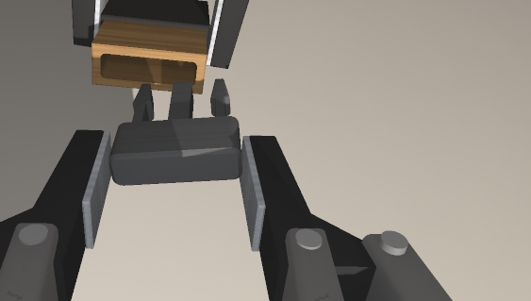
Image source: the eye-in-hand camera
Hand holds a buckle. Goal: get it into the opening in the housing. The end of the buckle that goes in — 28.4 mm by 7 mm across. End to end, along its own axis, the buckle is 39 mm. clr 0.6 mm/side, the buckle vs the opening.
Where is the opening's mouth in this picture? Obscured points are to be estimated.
(148, 70)
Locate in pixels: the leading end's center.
(183, 91)
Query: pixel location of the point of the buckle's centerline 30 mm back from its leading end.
(177, 148)
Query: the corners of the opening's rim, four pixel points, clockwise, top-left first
(100, 52), (197, 62), (194, 86), (100, 77)
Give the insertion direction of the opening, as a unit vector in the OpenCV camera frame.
[-0.03, -0.51, 0.86]
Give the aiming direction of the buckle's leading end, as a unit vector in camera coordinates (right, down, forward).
[0.01, -0.56, 0.83]
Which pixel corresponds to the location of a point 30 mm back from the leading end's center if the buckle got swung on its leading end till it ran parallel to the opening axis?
(181, 142)
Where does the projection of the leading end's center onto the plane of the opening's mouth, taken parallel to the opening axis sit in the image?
(183, 86)
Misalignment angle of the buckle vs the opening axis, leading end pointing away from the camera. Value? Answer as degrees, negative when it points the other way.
-4
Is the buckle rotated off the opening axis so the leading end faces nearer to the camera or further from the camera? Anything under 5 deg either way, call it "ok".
ok
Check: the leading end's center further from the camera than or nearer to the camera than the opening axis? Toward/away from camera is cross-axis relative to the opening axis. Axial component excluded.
further
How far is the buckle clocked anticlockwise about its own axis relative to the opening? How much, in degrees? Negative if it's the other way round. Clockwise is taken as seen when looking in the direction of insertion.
11
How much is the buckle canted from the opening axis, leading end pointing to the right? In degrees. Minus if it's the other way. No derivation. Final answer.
1
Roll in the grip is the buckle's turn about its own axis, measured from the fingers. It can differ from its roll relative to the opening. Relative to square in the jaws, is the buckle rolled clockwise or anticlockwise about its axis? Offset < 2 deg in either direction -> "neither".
anticlockwise
